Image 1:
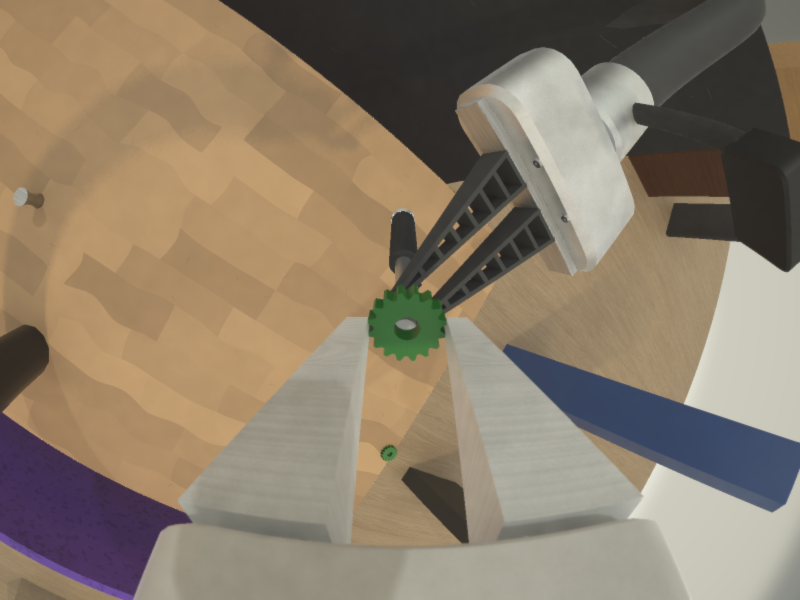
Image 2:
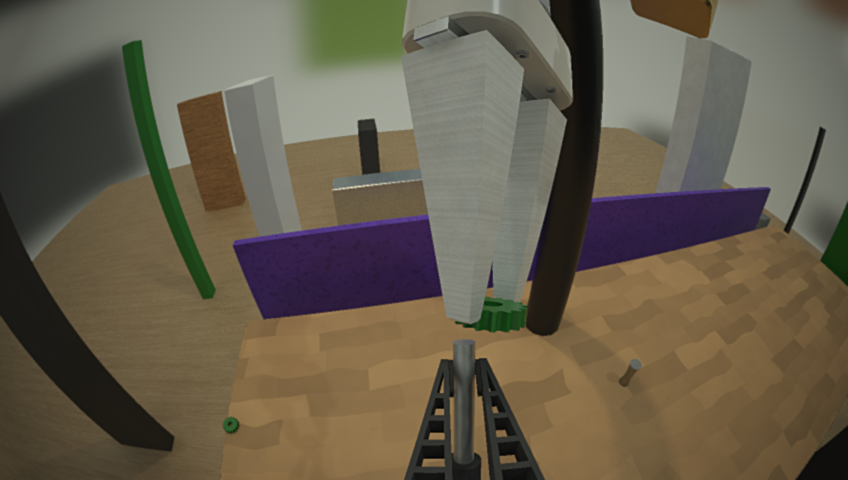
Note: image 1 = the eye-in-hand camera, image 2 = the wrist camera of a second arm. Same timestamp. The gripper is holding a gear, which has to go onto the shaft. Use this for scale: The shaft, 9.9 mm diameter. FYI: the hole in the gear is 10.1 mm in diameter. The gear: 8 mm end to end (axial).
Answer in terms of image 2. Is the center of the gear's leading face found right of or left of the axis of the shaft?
Right

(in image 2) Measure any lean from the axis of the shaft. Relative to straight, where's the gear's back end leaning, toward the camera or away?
It's leaning toward the camera.

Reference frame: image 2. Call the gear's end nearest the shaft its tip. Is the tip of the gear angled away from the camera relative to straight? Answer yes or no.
yes

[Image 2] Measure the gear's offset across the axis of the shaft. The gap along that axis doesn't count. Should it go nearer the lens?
No

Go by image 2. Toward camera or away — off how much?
6.8 mm toward the camera.

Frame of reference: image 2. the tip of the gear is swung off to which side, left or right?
left

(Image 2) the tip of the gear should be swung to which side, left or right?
right
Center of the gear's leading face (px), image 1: (406, 318)
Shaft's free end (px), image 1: (404, 328)
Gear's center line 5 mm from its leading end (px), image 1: (406, 325)
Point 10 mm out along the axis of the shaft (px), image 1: (405, 342)
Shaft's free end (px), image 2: (464, 342)
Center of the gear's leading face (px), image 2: (489, 322)
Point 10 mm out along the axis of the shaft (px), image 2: (463, 320)
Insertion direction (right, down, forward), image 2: [0.02, 1.00, -0.02]
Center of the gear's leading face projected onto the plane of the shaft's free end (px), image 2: (489, 346)
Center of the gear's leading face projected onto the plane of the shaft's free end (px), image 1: (406, 304)

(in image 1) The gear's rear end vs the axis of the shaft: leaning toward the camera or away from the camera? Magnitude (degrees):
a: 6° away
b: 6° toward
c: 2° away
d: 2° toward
b

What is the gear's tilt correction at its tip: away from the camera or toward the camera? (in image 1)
The tip needs 6° toward the camera.
